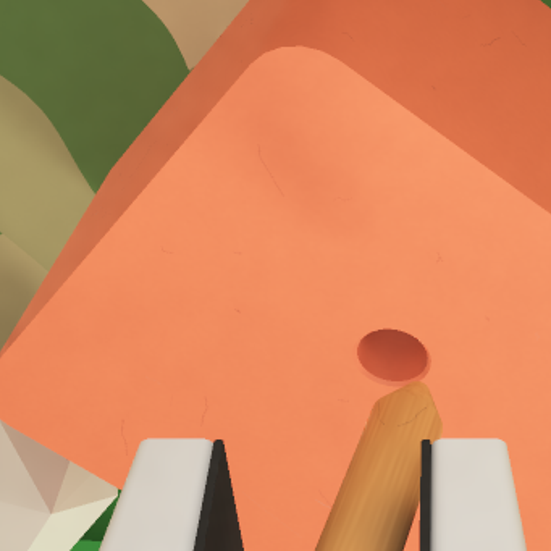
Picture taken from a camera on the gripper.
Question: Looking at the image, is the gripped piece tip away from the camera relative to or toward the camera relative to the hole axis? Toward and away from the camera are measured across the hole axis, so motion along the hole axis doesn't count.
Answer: Toward
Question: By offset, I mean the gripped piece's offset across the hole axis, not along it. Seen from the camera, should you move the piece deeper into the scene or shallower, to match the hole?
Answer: Deeper
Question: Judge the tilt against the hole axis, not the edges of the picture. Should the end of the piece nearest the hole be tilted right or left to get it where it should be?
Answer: left
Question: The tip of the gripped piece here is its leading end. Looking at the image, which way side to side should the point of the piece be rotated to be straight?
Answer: Left
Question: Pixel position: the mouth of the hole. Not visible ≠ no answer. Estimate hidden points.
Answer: (391, 358)
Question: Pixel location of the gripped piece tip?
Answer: (419, 388)
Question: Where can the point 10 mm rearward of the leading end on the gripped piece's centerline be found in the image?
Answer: (391, 463)
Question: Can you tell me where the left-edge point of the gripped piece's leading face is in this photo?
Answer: (408, 385)
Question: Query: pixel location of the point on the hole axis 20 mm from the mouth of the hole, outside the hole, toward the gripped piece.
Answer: (362, 499)
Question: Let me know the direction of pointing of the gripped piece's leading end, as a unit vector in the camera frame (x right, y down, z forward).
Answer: [0.25, -0.51, 0.82]
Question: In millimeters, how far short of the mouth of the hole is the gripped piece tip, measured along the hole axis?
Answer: 11.5 mm
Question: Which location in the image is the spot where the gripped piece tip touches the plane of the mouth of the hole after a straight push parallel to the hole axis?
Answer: (432, 312)
